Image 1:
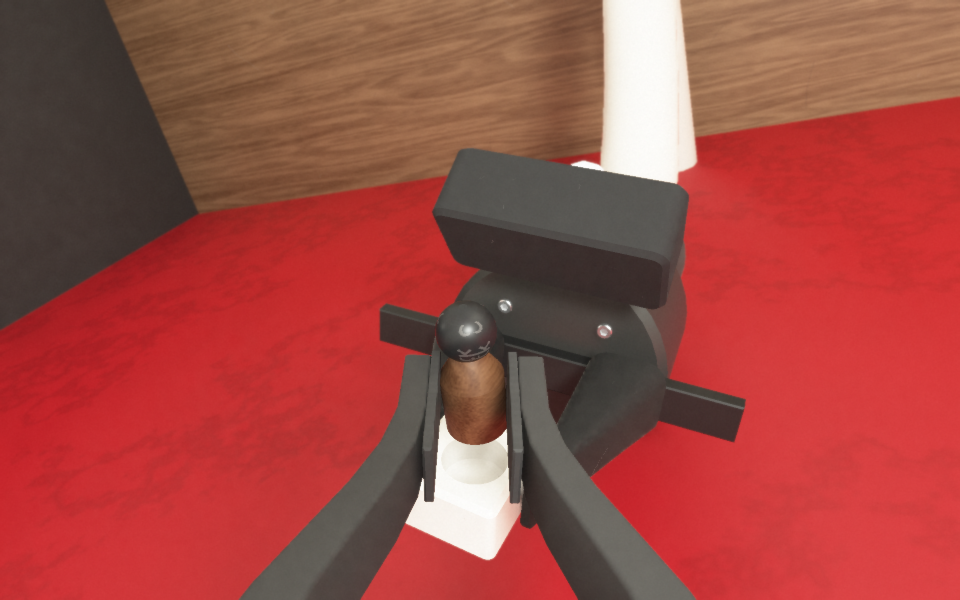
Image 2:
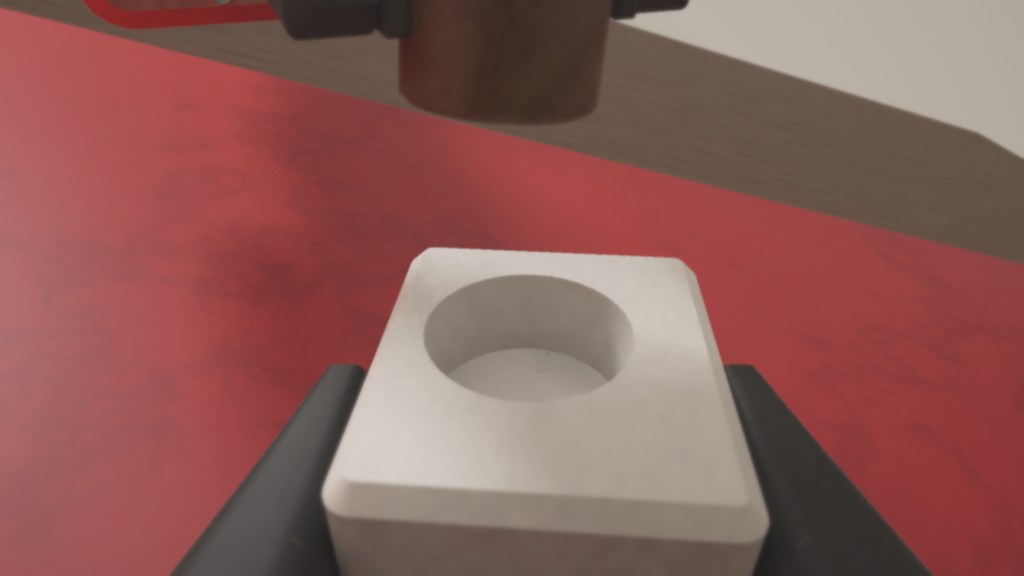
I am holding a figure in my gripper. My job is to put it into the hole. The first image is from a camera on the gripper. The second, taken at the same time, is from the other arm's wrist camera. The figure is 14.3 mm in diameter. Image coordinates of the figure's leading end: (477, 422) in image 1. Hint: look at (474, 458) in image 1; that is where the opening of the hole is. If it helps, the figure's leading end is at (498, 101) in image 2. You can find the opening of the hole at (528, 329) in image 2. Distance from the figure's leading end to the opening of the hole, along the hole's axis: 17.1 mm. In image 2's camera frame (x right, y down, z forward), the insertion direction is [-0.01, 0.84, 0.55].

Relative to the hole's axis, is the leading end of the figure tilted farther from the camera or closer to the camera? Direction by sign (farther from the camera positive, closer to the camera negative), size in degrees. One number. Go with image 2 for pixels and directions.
-5
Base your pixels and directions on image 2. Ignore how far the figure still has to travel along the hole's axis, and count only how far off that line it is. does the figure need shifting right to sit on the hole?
yes
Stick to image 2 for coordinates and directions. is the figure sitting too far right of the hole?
no
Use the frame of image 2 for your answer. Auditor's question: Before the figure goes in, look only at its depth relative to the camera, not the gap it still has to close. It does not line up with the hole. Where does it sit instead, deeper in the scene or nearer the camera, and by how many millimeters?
Deeper in the scene, 4.7 mm
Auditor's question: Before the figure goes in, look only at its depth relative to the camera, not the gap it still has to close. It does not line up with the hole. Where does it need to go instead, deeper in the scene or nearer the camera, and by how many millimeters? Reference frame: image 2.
Nearer the camera, 4.7 mm
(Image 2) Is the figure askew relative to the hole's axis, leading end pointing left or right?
left
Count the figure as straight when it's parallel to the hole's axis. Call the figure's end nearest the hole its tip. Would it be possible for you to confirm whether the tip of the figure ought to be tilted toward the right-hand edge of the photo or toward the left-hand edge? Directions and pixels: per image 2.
It ought to be tilted toward the right-hand edge.
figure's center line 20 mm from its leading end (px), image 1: (469, 357)
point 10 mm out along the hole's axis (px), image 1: (475, 429)
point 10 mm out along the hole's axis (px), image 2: (531, 218)
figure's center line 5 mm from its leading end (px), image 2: (503, 28)
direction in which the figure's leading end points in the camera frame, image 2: [-0.08, 0.88, 0.47]
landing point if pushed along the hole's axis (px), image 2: (499, 296)
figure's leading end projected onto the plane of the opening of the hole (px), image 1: (476, 474)
